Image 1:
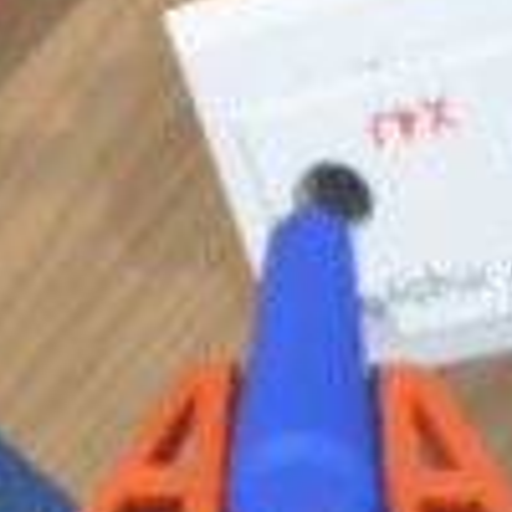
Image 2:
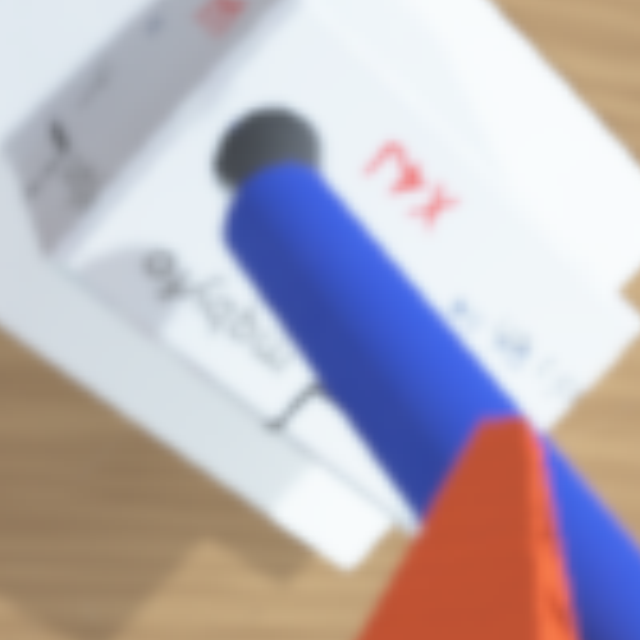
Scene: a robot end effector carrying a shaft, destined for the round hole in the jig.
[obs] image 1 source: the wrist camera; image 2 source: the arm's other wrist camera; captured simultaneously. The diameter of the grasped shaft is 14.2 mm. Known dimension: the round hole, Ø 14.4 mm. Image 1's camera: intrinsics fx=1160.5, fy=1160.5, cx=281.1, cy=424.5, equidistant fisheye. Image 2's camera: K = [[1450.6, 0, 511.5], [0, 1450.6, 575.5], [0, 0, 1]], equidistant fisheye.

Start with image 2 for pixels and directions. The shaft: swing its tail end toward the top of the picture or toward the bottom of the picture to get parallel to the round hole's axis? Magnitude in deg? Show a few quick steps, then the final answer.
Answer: Tip at x=273, y=211
50 mm back along its center line: x=476, y=474
If it were straight, that would be at x=423, y=398
The difference has a component of 93.6 px toward the bottom of the picture
At about 9.78 px/mm, that's 93.6 / 9.78 = 9.6 mm
Its tail end leans asin(9.6 / 50) = 11° that way, so its tip points toward the top of the picture
Answer: Up, 11 degrees

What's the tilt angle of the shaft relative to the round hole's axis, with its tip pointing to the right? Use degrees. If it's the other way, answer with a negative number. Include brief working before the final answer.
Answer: Tip at x=273, y=211
50 mm back along its center line: x=476, y=474
If it were straight, that would be at x=423, y=398
The difference has a component of 56.7 px to the right
At about 10.75 px/mm, that's 56.7 / 10.75 = 5.3 mm
Its tail end leans asin(5.3 / 50) = 6° that way, so its tip points to the left
Answer: -6

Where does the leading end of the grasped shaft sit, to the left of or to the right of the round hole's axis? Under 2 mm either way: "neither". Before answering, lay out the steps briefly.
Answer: Tip at x=273, y=211, round hole at x=268, y=161
Gap along the axis ≈ 14.8 mm
Pushed straight in, it lands at x=242, y=174
Its miss has a component of 26.9 px to the left
Scale that way ≈ 7.89 px/mm
Offset = 26.9 / 7.89 = 3.4 mm
Answer: Left

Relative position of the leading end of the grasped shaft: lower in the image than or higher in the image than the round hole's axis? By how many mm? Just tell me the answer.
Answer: Lower, 1.1 mm
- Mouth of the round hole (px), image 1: x=331, y=202
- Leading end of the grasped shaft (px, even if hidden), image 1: x=310, y=248
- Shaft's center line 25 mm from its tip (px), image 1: x=308, y=299
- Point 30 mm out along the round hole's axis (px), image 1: x=288, y=256
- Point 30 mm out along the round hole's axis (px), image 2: x=340, y=242
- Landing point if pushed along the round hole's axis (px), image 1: x=330, y=222
